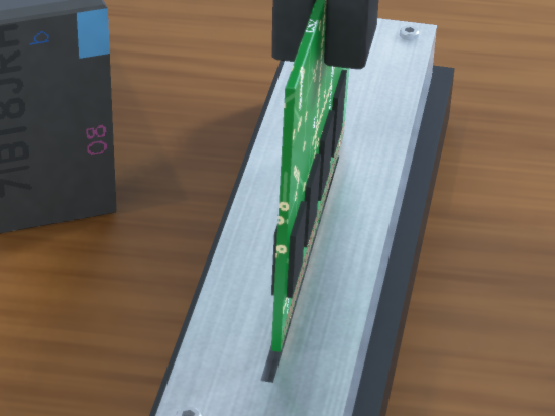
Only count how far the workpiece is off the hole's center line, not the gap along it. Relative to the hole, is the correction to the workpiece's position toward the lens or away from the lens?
Toward the lens
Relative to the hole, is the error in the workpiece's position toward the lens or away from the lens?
Away from the lens
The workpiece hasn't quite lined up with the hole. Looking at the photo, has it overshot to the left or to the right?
It has overshot to the right.
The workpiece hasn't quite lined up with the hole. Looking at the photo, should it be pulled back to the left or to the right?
It should be pulled back to the left.
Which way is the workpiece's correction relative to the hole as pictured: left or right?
Left
